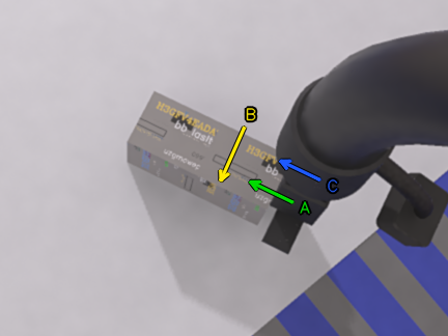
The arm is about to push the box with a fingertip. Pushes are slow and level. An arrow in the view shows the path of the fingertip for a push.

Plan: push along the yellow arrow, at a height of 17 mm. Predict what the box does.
It slides, and turns clockwise by about 35° (seen from above).
